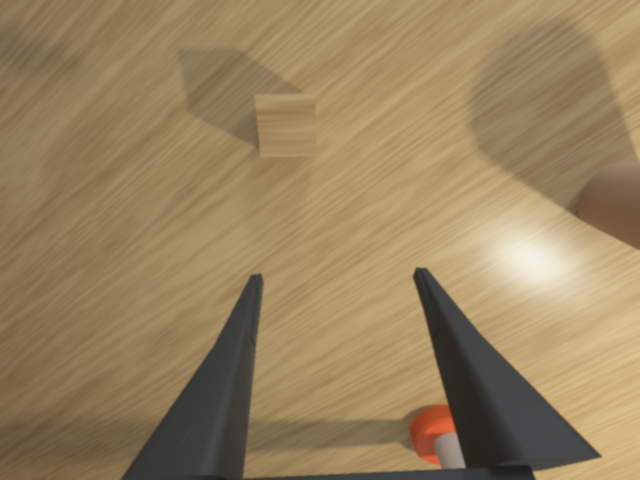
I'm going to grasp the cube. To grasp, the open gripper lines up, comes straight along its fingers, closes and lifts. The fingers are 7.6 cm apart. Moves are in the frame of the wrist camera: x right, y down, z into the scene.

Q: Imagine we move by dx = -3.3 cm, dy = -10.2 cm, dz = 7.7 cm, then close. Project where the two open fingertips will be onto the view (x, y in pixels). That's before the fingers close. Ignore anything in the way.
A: [240, 132] and [338, 128]

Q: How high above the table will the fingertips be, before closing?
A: 3.0 cm

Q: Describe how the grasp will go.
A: It's held firmly, and lifts cleanly.

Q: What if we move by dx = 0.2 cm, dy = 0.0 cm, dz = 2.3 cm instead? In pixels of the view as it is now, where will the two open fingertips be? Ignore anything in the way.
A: [273, 272] and [404, 267]

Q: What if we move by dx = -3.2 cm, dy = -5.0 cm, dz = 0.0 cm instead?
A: [198, 178] and [350, 173]
